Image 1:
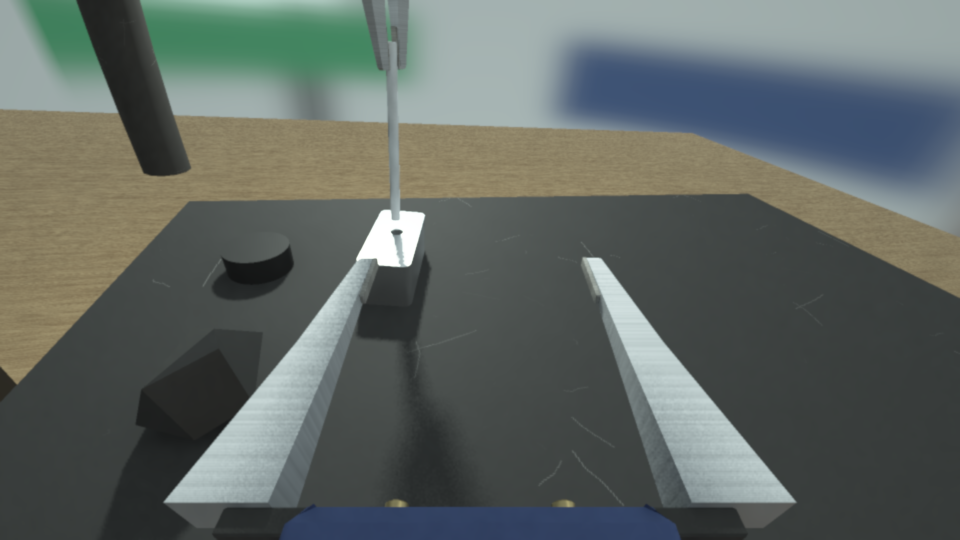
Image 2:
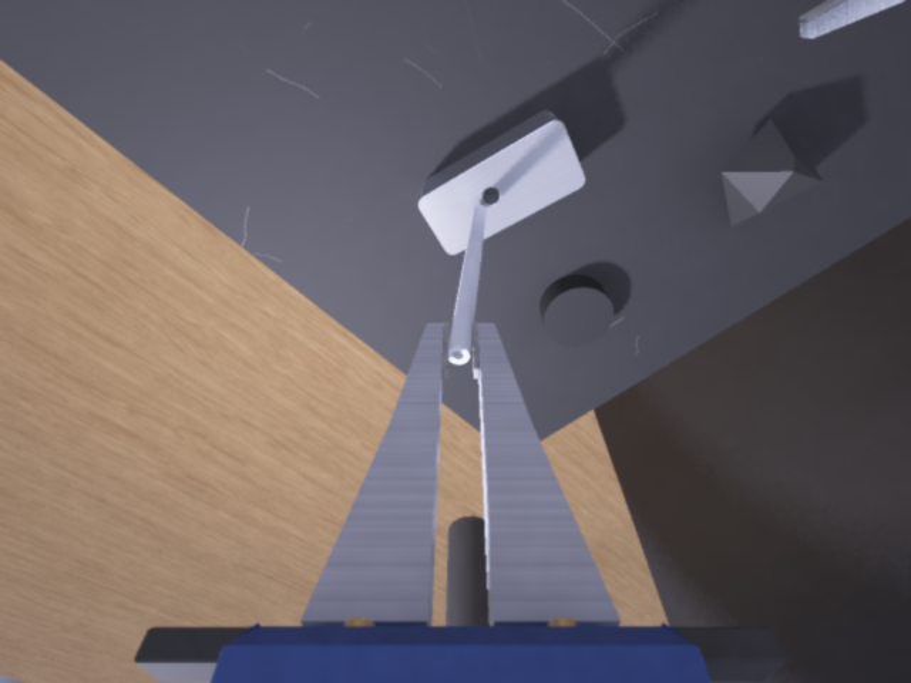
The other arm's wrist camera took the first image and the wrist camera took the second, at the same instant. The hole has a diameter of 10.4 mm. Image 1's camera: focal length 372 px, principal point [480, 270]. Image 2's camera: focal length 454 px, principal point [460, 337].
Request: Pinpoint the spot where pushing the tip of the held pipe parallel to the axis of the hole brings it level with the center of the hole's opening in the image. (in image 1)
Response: [395, 226]
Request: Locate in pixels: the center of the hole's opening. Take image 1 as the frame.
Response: [396, 231]
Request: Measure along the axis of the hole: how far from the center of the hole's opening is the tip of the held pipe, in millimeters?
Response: 7 mm
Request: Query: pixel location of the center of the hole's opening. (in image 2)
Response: [491, 196]
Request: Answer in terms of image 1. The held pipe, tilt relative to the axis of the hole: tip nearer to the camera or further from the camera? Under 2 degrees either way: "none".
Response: nearer
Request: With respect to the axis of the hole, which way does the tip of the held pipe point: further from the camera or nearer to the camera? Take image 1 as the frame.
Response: nearer
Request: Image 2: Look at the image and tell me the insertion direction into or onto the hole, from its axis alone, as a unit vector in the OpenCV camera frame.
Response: [0.00, -0.56, 0.83]
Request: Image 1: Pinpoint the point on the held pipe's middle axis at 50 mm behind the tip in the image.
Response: [394, 161]
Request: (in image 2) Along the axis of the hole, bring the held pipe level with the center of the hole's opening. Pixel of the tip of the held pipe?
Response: [479, 207]
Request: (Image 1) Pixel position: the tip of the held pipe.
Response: [395, 219]
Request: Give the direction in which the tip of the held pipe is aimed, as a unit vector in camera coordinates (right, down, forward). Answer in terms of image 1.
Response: [-0.08, 0.88, 0.46]
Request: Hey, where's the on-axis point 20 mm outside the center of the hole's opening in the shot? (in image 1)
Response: [395, 210]
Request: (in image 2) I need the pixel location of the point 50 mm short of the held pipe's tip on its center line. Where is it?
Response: [474, 249]
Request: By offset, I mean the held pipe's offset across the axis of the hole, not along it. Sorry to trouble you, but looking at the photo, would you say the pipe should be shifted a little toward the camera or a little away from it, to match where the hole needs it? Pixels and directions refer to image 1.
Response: toward
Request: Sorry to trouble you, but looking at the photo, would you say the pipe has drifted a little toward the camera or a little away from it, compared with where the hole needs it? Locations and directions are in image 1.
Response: away
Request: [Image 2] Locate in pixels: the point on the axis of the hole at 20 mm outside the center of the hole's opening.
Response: [493, 207]
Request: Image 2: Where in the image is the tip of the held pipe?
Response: [479, 211]
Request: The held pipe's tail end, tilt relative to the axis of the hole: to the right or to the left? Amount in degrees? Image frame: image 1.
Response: right, 1 degree
